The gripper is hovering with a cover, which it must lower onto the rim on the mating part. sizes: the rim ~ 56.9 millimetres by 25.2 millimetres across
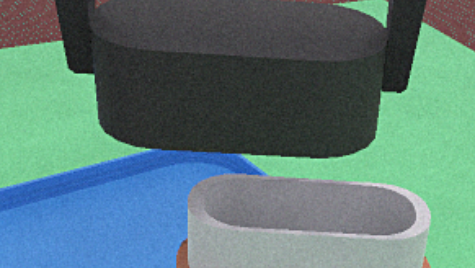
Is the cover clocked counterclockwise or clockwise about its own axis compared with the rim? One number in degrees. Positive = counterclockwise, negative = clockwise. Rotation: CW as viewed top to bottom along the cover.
0
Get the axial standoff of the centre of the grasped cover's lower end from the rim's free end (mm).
17.2 mm
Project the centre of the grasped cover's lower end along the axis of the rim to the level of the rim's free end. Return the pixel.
(237, 185)
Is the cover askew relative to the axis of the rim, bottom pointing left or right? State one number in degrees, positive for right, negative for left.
+1
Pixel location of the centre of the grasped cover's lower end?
(239, 120)
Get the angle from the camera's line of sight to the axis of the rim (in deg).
59 degrees
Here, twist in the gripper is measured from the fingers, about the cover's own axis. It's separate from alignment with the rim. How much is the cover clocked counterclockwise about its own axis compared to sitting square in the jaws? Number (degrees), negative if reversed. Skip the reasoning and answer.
0
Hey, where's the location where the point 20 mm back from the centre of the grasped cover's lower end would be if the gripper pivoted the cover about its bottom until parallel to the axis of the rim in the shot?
(242, 35)
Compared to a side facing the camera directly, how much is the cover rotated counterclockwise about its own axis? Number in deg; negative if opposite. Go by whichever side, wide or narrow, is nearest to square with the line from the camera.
-3
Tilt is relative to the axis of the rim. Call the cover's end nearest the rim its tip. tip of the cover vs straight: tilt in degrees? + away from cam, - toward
+2°
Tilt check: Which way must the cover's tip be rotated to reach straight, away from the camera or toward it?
The tip must be rotated 2° toward the camera.
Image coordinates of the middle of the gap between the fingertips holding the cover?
(240, 77)
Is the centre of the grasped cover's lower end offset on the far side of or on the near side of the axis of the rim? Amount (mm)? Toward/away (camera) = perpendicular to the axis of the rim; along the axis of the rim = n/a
far side, 6.8 mm
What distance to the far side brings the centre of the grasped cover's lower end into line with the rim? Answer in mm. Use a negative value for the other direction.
-6.8
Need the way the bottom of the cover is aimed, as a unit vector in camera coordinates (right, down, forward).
[-0.08, 0.78, 0.62]
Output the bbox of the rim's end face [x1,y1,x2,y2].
[188, 174, 430, 239]
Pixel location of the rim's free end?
(310, 205)
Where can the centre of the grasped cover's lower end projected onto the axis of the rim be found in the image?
(316, 139)
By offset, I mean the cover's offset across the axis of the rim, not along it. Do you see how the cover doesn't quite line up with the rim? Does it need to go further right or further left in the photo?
It needs to go further right.
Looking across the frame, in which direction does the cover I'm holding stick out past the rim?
To the left.
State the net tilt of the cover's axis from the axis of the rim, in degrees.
2 degrees
